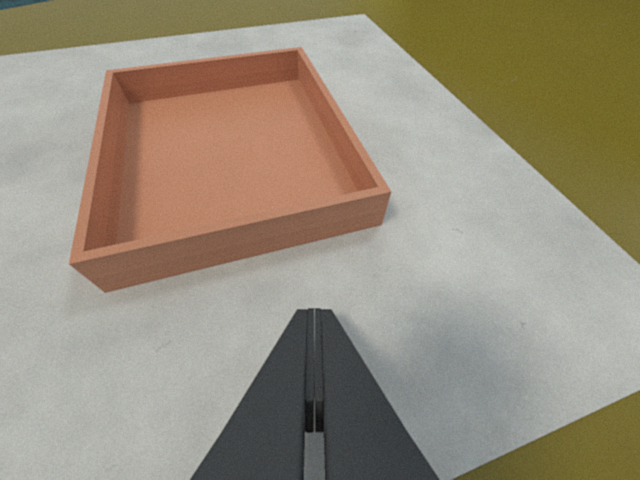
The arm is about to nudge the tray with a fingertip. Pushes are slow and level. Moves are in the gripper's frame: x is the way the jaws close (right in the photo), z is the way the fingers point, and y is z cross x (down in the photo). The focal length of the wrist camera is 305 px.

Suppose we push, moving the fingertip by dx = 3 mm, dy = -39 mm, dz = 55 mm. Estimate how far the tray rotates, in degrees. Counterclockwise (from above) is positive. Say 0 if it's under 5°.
12

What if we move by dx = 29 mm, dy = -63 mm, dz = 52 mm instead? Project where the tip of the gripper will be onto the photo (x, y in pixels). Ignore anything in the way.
(379, 129)
